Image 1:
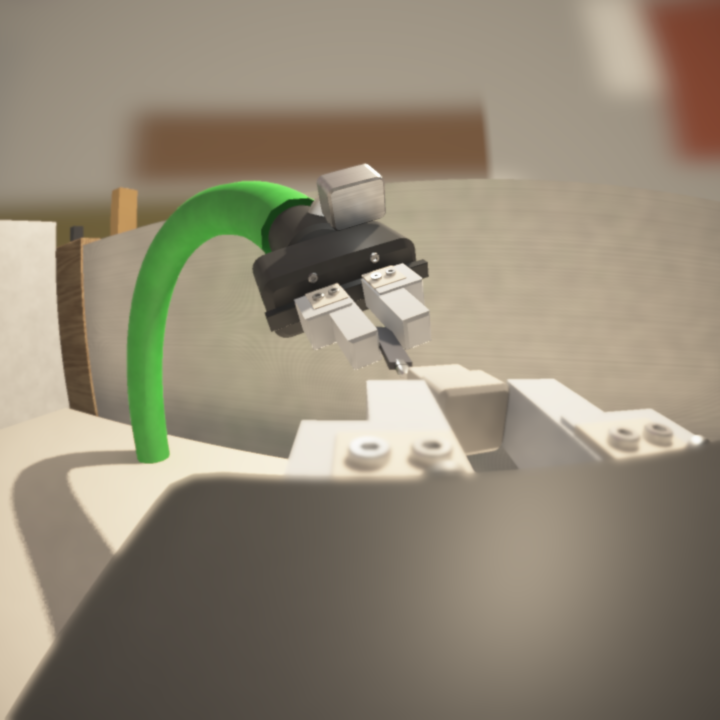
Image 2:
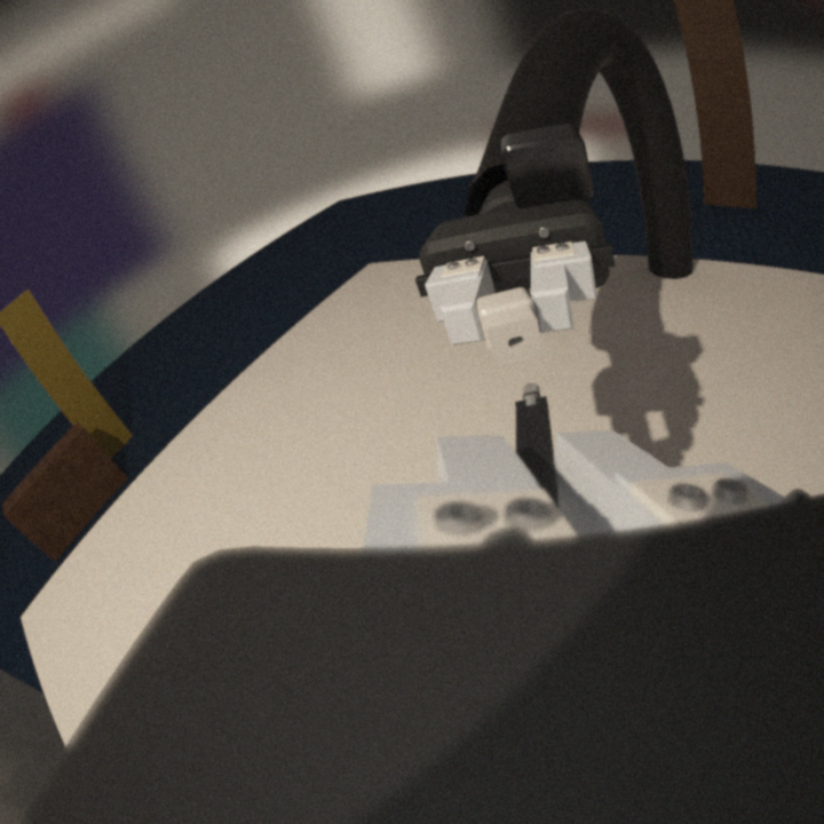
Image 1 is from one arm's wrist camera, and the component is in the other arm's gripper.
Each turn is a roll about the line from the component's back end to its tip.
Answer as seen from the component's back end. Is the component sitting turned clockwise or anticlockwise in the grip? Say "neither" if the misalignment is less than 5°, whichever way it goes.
Anticlockwise
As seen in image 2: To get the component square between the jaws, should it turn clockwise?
Yes
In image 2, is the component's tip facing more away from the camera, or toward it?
Away
